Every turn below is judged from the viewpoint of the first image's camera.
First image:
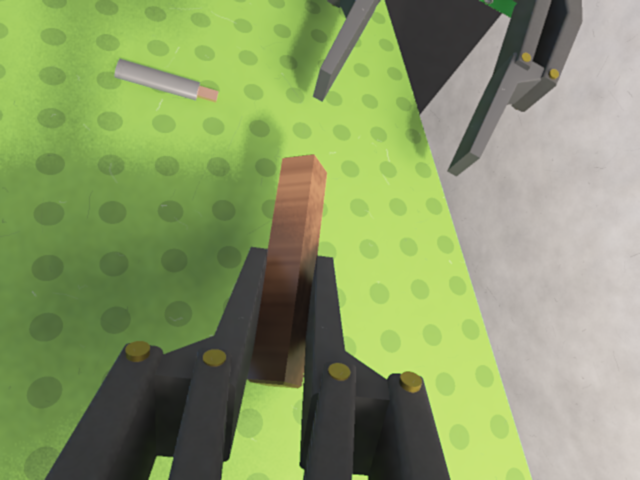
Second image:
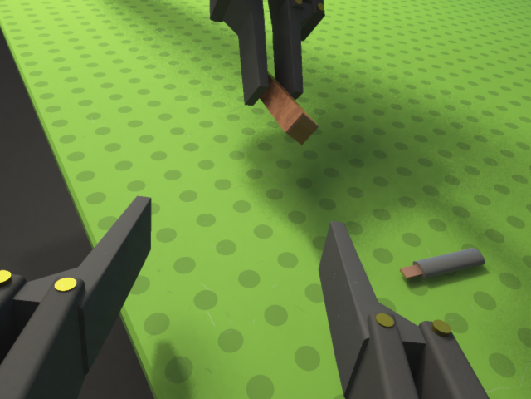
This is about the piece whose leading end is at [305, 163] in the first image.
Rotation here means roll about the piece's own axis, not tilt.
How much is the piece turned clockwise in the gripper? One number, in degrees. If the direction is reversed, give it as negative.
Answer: -27
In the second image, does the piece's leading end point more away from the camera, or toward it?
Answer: Toward
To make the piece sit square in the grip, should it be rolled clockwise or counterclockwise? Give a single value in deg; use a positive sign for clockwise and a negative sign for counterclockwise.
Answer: +27
